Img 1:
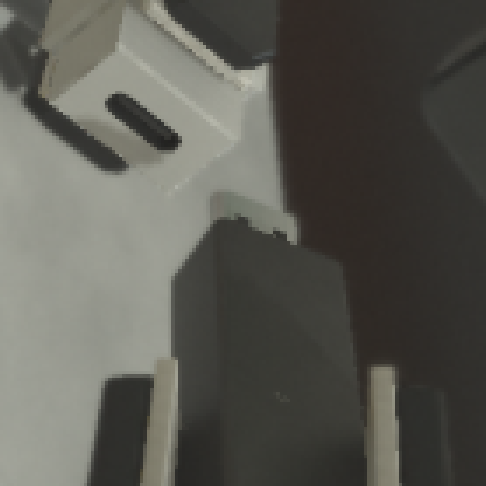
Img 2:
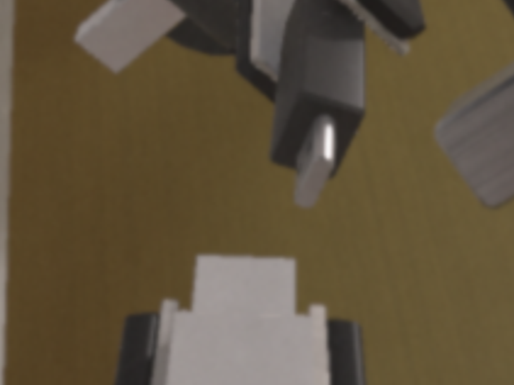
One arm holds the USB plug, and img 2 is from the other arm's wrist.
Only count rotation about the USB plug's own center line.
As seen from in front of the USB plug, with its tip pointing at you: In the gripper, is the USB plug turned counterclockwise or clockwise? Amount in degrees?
29° counterclockwise
